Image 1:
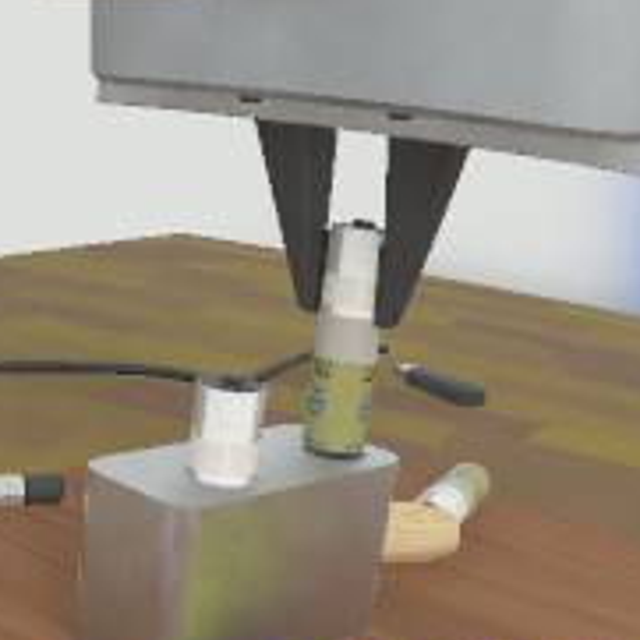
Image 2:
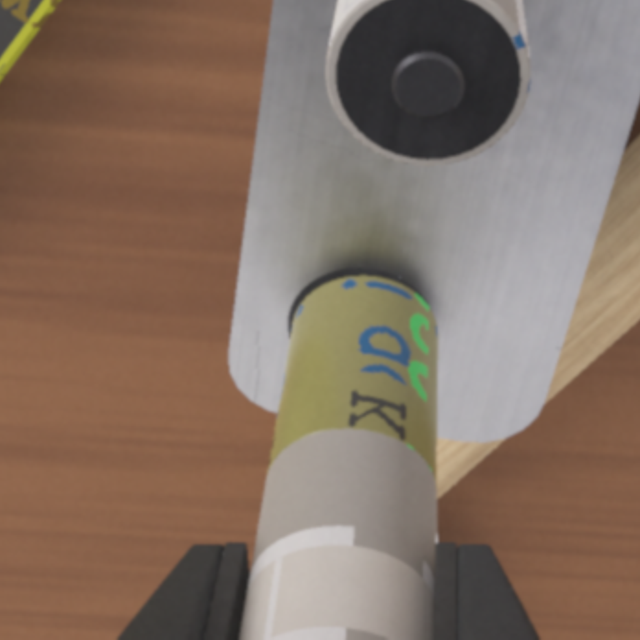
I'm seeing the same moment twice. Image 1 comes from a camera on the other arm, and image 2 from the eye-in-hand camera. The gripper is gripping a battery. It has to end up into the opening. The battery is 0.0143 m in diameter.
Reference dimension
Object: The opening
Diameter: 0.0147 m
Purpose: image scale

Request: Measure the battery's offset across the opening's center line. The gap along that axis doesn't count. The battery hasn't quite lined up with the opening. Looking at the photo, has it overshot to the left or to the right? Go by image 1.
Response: It has overshot to the left.

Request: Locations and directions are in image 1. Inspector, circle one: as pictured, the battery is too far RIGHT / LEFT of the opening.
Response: Left

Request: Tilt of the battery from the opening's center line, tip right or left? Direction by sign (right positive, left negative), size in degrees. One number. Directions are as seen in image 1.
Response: -0.7

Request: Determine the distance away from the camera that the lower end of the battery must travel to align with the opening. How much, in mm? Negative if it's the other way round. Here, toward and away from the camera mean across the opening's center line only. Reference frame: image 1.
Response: +0.4

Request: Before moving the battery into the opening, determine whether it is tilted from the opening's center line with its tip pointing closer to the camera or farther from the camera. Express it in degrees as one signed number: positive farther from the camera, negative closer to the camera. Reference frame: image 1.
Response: -1.6
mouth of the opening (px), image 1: (334,450)
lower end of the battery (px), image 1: (331,445)
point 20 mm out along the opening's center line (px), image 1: (346,365)
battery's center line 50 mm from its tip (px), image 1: (363,226)
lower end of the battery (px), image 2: (365,331)
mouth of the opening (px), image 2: (361,328)
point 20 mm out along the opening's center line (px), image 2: (346,474)
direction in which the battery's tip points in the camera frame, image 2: [0.00, -0.55, 0.83]
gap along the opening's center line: 1.4 mm
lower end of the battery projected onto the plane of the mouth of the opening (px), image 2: (366,322)
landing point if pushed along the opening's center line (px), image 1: (330,450)
